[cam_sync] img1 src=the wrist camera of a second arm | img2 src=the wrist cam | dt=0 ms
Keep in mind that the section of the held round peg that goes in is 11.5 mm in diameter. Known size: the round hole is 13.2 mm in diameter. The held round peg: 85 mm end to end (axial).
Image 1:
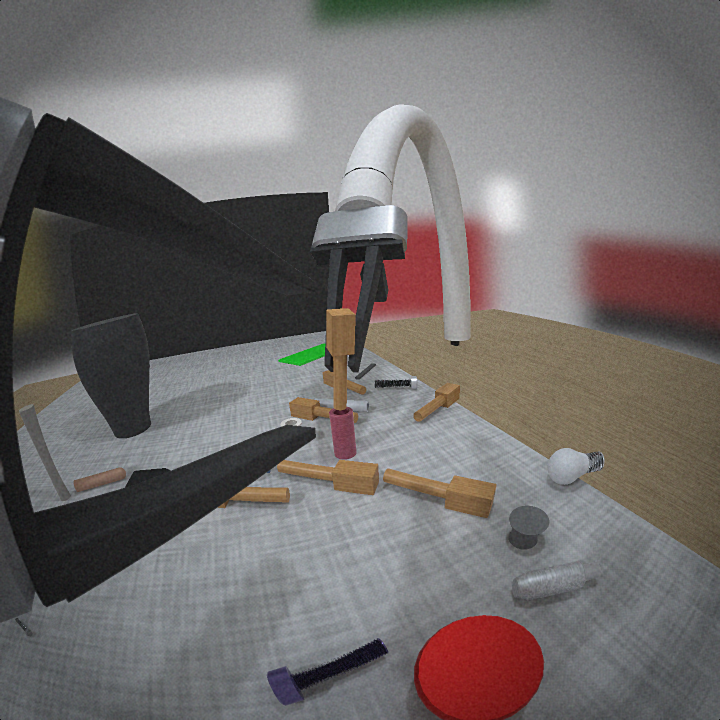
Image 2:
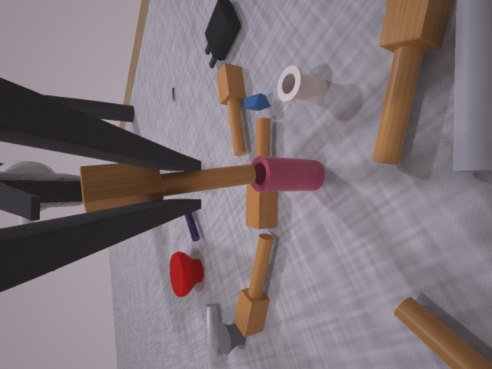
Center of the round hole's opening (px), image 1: (340, 411)
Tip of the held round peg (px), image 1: (340, 406)
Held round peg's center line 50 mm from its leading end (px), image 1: (340, 354)
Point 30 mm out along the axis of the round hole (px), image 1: (337, 379)
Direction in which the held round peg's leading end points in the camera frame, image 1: [-0.03, 0.92, 0.40]
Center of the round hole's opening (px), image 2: (258, 173)
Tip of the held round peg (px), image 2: (250, 173)
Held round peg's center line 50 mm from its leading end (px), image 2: (164, 184)
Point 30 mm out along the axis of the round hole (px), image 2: (212, 172)
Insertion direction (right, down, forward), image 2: [0.85, 0.00, 0.53]
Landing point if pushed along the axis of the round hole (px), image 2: (257, 174)
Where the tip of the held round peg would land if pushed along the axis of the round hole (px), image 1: (340, 411)
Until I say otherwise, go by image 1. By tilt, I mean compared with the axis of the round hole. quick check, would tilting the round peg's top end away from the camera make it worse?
no
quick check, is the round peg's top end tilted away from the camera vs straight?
no
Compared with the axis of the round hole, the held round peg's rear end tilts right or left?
Right
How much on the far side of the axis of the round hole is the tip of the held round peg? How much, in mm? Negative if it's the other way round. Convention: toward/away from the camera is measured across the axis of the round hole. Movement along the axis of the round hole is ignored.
-0.8
